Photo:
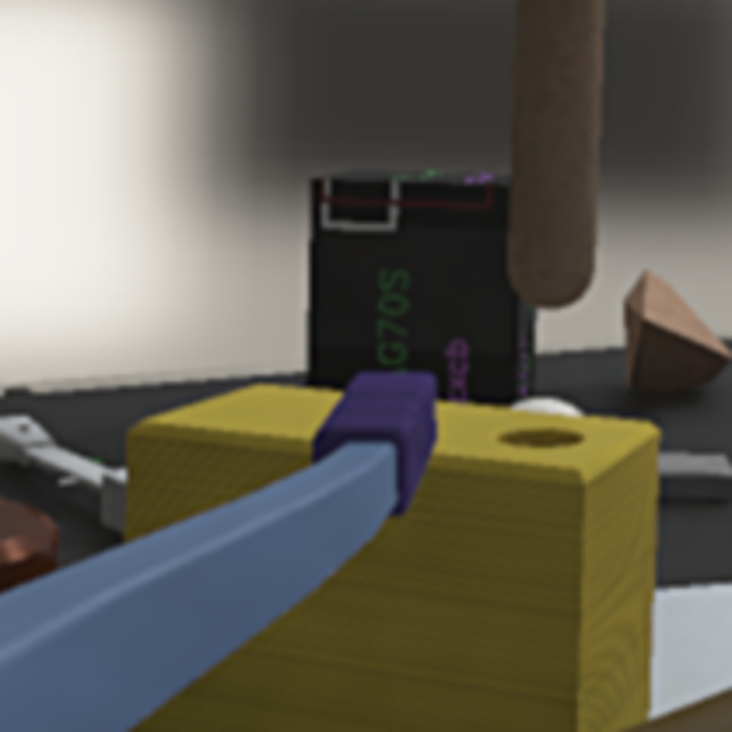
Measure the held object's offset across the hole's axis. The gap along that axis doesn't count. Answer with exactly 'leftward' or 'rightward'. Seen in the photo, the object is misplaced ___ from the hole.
rightward
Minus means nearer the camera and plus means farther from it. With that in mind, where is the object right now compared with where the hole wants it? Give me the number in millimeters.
-4.2 mm
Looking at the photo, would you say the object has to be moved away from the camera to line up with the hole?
Yes
